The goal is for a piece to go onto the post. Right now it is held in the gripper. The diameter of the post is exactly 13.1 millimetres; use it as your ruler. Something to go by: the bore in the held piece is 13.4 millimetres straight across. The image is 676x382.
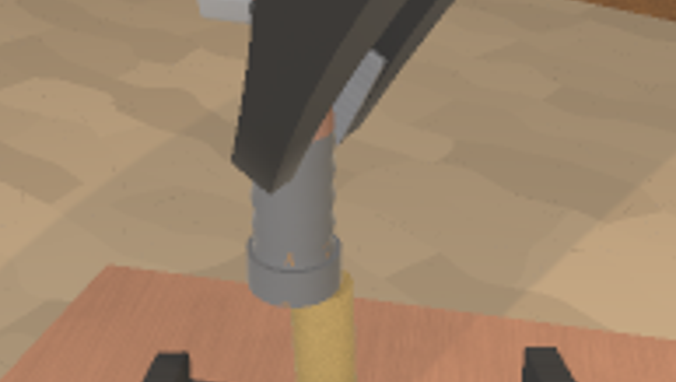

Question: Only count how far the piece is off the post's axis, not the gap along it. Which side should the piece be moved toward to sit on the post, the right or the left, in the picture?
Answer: right
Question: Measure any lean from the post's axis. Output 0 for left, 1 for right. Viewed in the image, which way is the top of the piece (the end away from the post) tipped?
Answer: 1
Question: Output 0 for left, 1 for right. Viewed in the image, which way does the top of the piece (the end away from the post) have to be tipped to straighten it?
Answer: 0
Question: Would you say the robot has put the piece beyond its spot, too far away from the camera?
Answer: No
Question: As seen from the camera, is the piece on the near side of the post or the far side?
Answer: near
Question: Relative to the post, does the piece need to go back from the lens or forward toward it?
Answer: Back from the lens, 2 mm.
